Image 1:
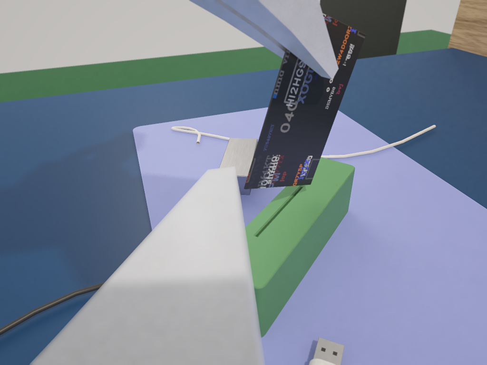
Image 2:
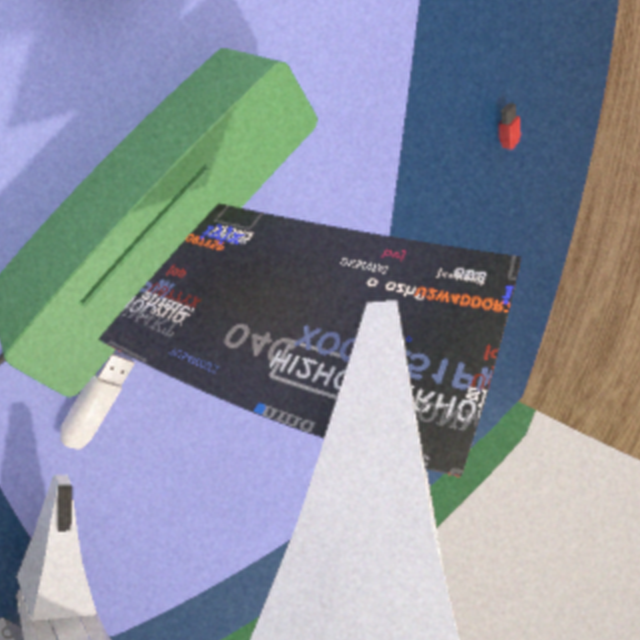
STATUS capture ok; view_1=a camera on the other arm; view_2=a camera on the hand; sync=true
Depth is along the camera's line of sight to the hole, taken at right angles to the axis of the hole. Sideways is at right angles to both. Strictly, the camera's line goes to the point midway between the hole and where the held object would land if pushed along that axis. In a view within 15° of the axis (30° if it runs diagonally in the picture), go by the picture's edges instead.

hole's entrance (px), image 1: (281, 208)
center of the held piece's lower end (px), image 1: (280, 186)
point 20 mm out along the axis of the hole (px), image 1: (282, 178)
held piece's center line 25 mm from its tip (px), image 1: (294, 143)
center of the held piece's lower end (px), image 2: (162, 265)
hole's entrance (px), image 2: (143, 235)
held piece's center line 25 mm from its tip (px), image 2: (237, 290)
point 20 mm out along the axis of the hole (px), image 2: (174, 266)
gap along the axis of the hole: 16.1 mm
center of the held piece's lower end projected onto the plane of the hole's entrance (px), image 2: (138, 240)
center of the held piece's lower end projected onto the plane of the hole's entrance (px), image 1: (279, 210)
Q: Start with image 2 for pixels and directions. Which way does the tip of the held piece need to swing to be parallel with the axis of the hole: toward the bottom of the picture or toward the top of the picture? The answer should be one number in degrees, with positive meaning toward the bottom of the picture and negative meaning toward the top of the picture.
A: -19.9
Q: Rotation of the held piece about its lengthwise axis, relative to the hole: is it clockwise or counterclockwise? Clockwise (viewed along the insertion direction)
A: clockwise
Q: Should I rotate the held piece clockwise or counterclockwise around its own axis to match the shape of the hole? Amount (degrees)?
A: 17.1° counterclockwise
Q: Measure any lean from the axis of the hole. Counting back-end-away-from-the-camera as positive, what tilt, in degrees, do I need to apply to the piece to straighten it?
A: -7.0 degrees
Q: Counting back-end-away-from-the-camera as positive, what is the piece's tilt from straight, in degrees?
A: 7.0 degrees
